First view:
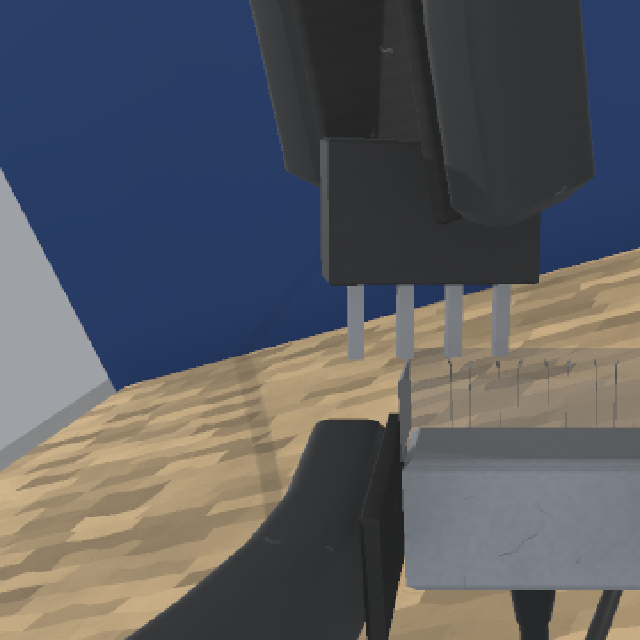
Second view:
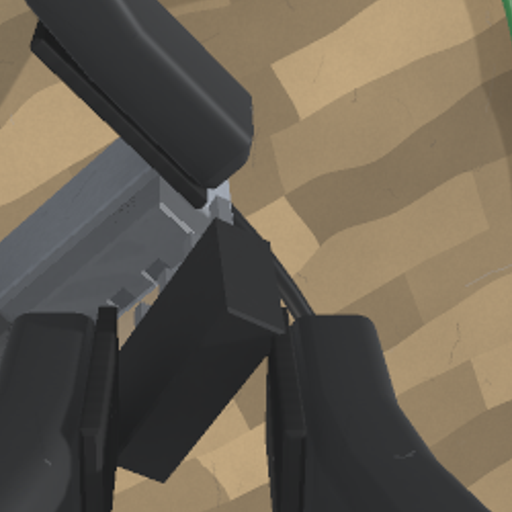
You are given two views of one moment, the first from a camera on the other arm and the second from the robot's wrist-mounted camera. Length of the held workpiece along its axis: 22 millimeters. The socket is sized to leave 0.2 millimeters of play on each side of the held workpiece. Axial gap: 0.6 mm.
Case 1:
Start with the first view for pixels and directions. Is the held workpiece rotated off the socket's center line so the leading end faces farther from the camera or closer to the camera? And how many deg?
Closer, 5°
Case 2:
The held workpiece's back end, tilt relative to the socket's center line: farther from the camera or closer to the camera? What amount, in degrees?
Farther, 5°
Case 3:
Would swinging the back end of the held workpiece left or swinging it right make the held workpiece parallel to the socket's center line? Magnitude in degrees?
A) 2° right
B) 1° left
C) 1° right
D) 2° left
D
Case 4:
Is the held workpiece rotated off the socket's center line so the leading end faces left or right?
Left
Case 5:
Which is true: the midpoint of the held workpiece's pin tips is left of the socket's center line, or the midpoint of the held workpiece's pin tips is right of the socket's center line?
Left
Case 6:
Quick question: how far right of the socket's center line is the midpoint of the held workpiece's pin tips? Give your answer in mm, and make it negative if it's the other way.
-11
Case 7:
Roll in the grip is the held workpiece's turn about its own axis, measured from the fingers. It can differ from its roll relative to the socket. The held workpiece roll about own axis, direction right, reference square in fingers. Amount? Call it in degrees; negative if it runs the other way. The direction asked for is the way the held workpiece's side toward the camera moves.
-31
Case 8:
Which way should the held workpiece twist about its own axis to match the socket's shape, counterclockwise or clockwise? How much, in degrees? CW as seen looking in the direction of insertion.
Clockwise, 16°
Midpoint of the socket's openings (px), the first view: (533, 362)
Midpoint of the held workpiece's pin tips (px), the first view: (429, 356)
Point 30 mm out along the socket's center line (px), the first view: (533, 61)
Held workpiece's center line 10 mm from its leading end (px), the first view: (430, 260)
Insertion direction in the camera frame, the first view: [0.00, 0.94, 0.35]
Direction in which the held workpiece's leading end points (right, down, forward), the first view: [-0.03, 0.96, 0.27]
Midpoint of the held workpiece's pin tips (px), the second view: (180, 257)
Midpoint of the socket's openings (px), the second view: (106, 315)
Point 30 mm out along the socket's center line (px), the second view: (99, 506)
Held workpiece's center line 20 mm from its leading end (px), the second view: (192, 388)
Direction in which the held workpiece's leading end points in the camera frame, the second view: [-0.05, -0.63, 0.78]
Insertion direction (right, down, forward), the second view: [-0.01, -0.56, 0.83]
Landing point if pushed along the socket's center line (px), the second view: (180, 254)
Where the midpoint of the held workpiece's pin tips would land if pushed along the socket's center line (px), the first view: (429, 362)
